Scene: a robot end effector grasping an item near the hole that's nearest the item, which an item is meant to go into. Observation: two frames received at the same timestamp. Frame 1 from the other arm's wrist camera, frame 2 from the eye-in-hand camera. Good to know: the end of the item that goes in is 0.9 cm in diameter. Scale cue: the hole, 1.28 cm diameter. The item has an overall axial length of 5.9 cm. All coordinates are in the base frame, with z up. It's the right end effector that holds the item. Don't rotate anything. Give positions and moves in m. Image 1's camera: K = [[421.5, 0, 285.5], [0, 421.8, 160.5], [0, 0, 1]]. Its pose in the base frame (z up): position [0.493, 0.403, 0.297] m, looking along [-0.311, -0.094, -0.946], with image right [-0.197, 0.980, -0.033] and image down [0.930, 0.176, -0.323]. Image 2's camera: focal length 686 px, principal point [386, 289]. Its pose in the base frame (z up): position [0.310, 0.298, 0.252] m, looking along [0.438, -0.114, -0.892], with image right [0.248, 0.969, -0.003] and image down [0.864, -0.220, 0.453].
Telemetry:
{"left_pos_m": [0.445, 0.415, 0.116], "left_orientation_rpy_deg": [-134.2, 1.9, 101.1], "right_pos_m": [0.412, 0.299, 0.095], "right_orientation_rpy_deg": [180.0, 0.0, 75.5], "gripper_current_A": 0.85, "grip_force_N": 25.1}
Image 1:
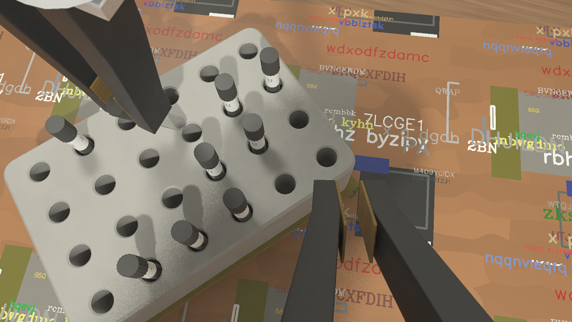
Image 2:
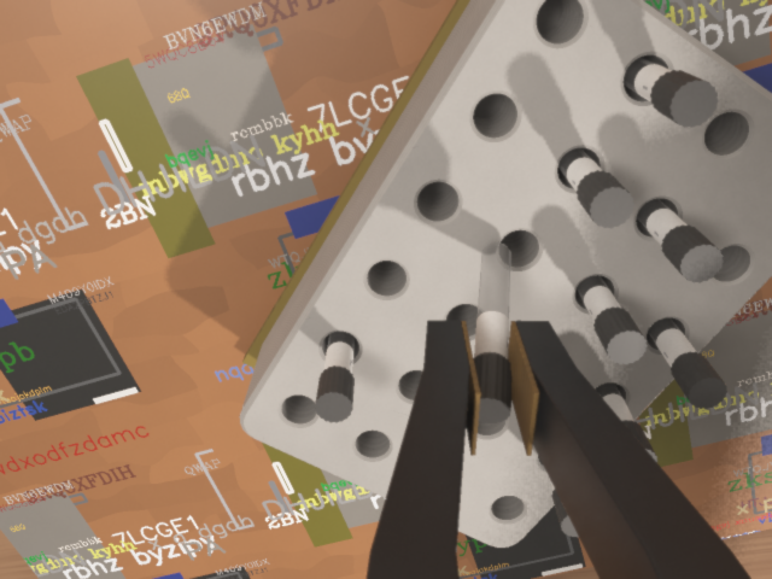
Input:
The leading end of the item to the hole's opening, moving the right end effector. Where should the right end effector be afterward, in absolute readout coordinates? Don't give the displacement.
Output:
[0.415, 0.306, 0.092]
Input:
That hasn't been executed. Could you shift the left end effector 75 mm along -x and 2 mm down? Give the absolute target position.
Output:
[0.370, 0.415, 0.114]
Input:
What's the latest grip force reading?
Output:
25.1 N
